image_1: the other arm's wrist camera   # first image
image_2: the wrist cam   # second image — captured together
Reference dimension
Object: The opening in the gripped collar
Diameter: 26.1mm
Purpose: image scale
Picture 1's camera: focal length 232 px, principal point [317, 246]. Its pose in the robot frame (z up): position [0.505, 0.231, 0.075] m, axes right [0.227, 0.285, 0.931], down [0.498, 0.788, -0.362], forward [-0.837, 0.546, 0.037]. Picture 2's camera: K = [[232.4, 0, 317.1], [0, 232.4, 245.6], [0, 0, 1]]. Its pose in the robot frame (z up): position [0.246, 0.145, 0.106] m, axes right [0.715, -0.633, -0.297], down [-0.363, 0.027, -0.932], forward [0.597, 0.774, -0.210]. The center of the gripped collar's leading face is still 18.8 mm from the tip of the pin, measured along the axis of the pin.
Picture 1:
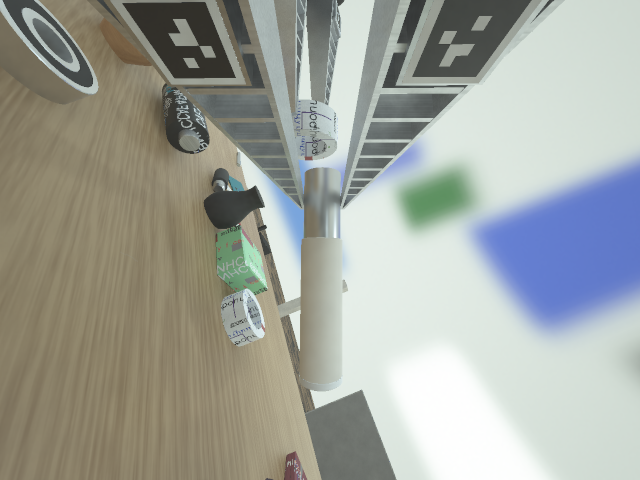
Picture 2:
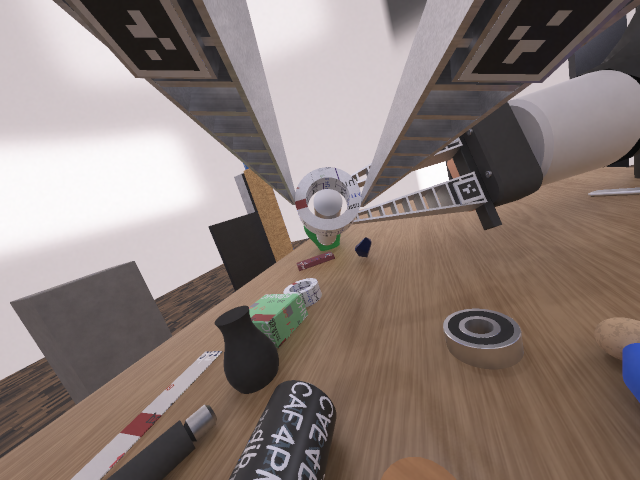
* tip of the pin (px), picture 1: [322, 174]
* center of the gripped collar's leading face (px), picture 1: [306, 147]
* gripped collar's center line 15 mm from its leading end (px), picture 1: [306, 123]
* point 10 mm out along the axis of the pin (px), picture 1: [322, 158]
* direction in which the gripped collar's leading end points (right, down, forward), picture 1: [-0.02, 1.00, -0.06]
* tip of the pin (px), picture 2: [327, 201]
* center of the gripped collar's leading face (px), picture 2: [327, 207]
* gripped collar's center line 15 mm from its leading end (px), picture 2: [327, 199]
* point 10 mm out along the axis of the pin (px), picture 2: [328, 196]
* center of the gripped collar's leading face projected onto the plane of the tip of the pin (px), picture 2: [327, 216]
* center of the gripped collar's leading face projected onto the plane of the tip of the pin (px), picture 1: [305, 176]

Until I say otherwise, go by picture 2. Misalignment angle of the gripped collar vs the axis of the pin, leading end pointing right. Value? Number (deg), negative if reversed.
0

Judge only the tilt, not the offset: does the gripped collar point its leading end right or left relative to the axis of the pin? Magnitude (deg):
0°

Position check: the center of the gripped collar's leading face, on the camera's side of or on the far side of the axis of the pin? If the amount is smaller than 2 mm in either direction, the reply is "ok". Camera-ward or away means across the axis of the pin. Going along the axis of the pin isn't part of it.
camera's side

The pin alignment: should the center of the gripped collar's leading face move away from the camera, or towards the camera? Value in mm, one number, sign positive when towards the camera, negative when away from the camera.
-11

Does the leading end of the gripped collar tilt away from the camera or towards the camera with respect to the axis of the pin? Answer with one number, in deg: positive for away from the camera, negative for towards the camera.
0
